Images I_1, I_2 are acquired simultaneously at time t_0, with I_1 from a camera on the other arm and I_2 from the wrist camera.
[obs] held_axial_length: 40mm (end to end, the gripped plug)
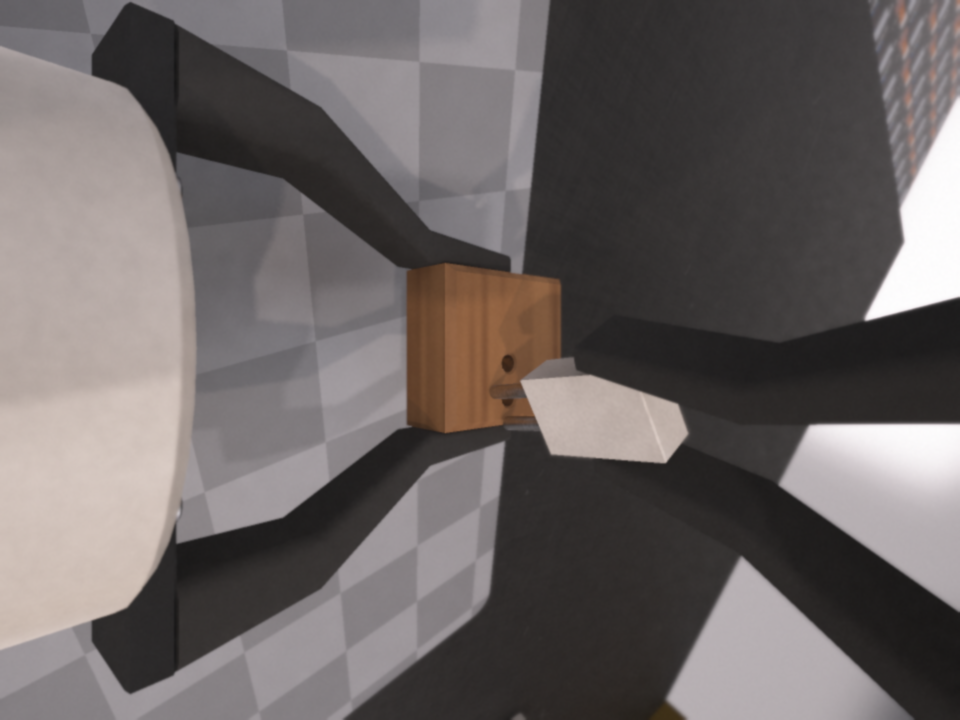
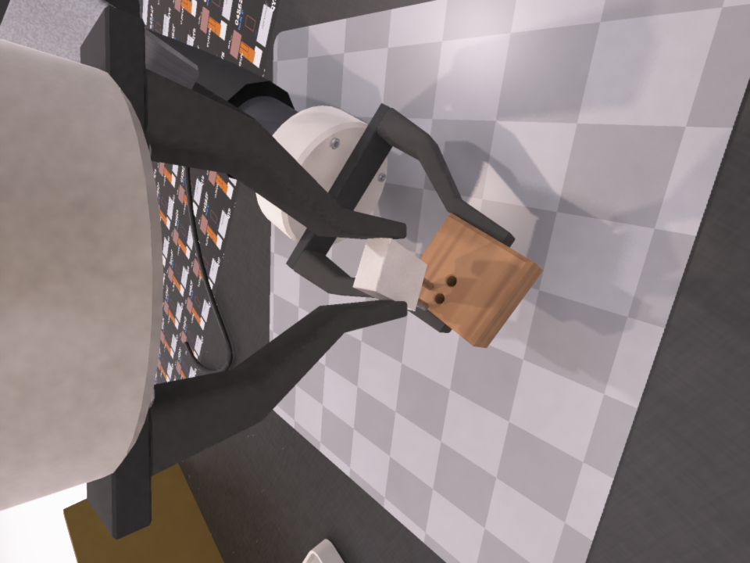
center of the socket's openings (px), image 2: (445,289)
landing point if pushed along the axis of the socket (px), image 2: (429,296)
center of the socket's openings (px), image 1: (509,380)
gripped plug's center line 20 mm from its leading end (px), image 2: (402,281)
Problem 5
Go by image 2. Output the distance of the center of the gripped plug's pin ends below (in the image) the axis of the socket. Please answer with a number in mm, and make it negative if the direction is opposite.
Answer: 5
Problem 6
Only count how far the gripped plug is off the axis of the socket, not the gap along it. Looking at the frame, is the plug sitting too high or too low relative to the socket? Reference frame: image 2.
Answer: Too low
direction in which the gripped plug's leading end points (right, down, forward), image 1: [-0.63, 0.10, 0.77]
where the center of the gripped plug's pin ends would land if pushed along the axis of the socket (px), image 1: (497,407)
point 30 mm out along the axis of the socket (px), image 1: (622,388)
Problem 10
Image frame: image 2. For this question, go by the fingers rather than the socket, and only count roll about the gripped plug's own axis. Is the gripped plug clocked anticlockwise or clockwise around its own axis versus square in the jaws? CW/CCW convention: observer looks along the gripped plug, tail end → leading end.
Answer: clockwise
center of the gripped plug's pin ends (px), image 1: (501,407)
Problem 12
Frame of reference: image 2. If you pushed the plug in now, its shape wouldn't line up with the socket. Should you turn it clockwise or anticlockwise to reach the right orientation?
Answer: Turn it clockwise.
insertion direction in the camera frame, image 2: [0.57, 0.20, 0.80]
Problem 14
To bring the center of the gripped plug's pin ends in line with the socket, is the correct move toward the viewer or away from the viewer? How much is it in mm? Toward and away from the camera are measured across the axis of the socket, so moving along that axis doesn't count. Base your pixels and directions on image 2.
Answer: 5 mm toward
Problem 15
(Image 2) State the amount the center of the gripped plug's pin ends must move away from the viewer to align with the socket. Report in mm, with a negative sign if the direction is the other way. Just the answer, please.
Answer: -5
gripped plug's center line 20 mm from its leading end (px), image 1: (569,406)
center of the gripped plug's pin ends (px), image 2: (427,296)
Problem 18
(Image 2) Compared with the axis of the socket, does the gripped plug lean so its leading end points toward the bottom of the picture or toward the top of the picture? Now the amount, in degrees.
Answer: 6° down
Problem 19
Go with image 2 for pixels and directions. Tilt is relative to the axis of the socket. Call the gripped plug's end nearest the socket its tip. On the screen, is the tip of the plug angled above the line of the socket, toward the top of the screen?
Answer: No
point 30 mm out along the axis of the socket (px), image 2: (405,274)
